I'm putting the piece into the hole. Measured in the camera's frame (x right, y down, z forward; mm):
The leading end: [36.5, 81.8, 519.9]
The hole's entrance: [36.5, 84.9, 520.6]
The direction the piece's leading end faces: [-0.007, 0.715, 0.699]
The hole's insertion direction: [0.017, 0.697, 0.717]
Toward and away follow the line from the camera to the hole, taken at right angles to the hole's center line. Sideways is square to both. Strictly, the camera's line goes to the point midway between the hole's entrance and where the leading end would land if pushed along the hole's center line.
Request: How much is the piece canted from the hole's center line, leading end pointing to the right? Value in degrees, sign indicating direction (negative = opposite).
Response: -1
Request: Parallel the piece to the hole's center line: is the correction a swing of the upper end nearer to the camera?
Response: yes
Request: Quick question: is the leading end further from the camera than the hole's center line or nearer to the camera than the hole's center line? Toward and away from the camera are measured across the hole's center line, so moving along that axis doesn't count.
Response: further
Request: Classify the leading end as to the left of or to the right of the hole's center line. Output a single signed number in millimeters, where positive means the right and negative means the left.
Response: -0.1
